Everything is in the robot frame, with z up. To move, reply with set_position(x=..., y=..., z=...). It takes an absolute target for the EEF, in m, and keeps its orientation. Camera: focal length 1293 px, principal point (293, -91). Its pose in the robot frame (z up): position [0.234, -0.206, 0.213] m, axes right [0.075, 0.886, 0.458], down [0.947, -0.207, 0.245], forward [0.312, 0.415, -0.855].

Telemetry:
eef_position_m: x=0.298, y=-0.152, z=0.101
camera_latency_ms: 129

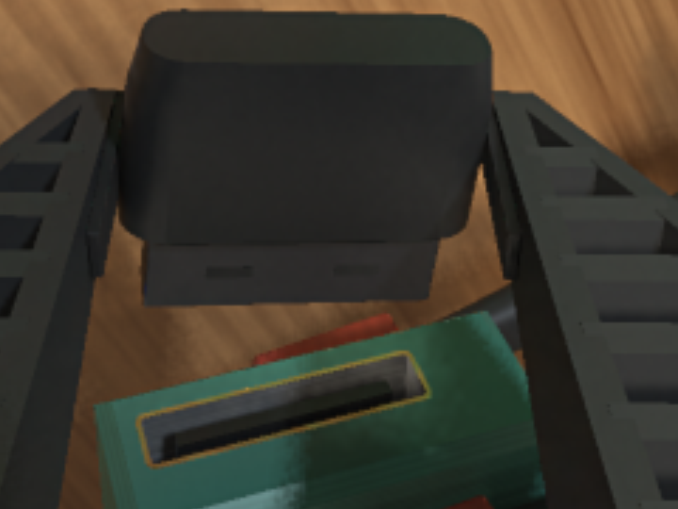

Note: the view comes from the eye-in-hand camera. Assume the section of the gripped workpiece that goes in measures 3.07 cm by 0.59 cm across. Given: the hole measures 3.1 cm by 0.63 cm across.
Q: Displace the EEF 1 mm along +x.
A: set_position(x=0.299, y=-0.152, z=0.101)
